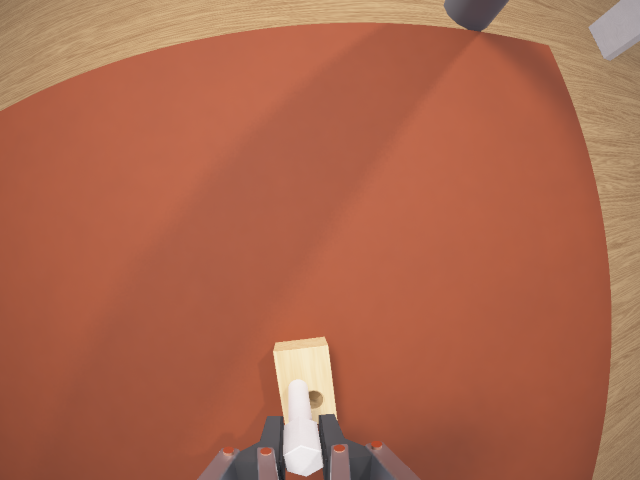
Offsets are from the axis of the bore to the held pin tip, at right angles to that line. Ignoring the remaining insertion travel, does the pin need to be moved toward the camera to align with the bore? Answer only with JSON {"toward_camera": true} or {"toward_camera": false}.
{"toward_camera": false}
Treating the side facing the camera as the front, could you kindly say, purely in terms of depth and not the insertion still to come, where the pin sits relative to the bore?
In front of it
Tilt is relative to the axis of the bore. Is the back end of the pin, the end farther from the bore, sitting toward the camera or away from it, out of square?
Away from it
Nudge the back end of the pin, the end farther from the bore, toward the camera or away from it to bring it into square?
Toward the camera
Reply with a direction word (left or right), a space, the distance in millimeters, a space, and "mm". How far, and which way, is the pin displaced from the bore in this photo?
left 9 mm
